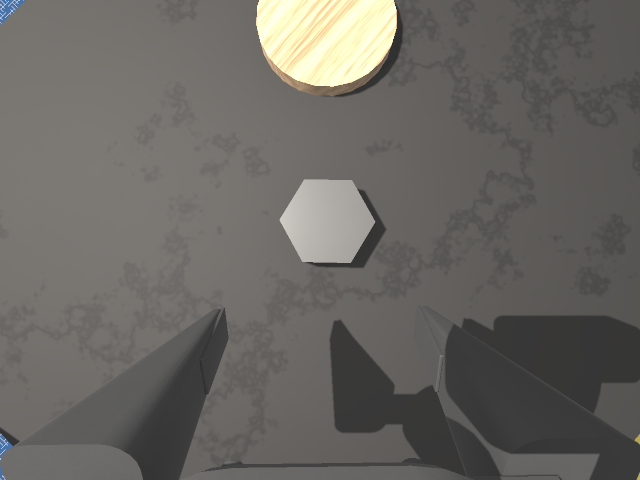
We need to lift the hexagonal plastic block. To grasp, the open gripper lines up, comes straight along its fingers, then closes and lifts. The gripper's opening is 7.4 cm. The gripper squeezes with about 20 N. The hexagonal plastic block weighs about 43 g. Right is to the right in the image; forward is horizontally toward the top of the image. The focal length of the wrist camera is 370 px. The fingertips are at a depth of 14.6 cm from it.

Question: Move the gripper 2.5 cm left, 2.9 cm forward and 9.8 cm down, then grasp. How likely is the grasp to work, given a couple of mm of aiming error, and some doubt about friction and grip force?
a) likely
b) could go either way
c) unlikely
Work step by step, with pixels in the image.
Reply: Open fingertips: (227, 254) and (339, 252)
Their height above the table: 0.4 cm
Way in: a finger hits the hexagonal plastic block at (342, 262).
Answer: c

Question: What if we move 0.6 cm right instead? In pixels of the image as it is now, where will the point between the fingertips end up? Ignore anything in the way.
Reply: (336, 322)

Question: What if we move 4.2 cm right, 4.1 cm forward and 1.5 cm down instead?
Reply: (415, 221)

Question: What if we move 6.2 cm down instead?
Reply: (320, 303)

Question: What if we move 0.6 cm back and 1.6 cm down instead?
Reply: (320, 330)

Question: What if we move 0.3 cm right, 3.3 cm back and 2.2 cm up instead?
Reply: (329, 434)

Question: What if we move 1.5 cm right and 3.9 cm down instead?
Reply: (349, 309)

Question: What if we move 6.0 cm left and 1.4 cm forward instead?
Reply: (168, 287)
